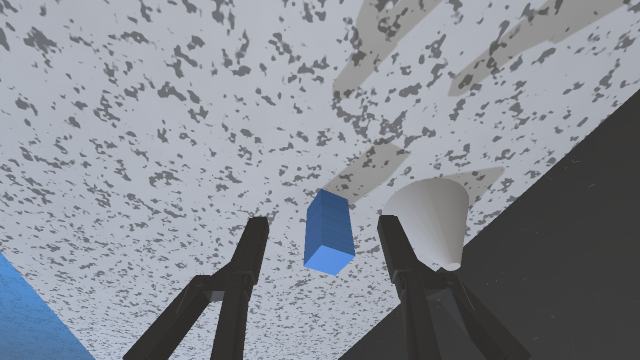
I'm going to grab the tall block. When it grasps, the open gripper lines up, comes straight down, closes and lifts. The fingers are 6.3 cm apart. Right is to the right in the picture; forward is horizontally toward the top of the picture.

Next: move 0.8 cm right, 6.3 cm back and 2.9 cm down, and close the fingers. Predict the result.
It slips out as the fingers close.

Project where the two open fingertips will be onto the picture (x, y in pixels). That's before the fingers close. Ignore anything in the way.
(294, 248) and (368, 247)

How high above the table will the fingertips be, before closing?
3.8 cm
